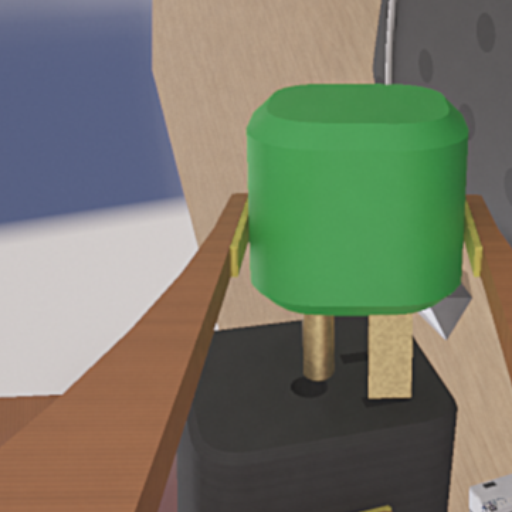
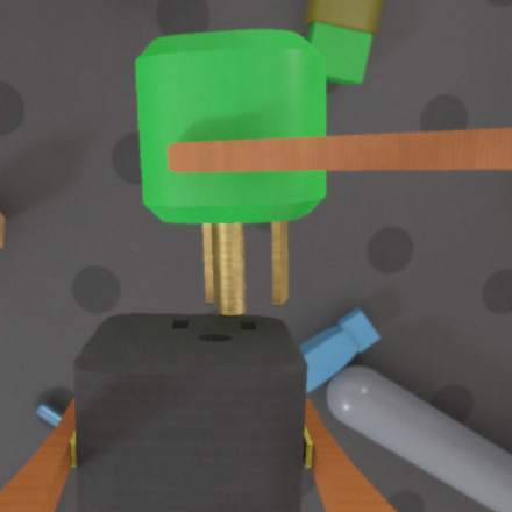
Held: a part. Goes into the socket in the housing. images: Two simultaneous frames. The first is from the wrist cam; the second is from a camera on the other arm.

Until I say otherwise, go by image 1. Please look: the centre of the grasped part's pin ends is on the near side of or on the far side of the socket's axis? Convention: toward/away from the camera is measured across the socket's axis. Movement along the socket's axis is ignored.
Near side
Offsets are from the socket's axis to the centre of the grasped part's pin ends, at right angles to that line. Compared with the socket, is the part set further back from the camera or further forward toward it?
Further forward
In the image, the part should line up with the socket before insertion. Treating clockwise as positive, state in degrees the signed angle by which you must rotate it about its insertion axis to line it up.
-17°
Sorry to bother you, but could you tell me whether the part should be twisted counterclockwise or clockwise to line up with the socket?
Counterclockwise
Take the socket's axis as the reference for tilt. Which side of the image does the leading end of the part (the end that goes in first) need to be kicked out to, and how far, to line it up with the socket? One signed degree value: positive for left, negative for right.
2°
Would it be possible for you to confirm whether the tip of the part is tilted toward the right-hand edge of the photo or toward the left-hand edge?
It is tilted toward the right-hand edge.
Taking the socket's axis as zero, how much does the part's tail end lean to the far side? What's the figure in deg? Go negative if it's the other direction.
2
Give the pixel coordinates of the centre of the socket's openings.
(344, 381)
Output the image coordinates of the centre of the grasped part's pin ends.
(355, 374)
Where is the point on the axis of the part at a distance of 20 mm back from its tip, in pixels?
(357, 258)
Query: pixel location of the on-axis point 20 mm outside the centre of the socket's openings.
(349, 272)
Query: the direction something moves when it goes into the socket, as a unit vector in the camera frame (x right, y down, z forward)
[-0.07, 0.95, 0.32]
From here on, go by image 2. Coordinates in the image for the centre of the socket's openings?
(214, 330)
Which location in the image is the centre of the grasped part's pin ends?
(240, 308)
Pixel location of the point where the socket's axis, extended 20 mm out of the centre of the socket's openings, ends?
(216, 218)
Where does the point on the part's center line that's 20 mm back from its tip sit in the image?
(237, 194)
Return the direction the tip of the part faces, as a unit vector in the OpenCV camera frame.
[0.03, 0.97, 0.26]
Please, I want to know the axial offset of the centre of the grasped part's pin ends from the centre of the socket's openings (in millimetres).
4
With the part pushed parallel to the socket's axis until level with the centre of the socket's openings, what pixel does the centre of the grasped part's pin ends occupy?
(239, 330)
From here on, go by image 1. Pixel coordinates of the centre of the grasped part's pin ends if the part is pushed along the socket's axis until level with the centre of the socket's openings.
(354, 397)
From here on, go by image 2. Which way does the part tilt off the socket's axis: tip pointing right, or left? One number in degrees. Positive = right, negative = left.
3
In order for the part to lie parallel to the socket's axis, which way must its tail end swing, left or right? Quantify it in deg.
3° right
